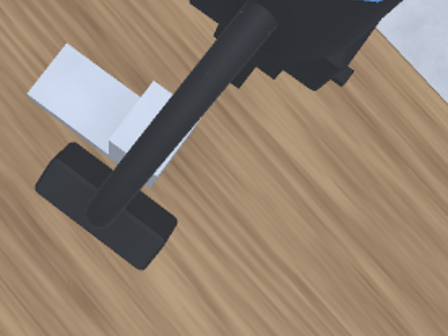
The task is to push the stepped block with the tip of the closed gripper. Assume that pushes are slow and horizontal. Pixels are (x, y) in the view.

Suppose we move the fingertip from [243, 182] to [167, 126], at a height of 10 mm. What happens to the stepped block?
It slides, and turns counterclockwise by about 10° (seen from above).
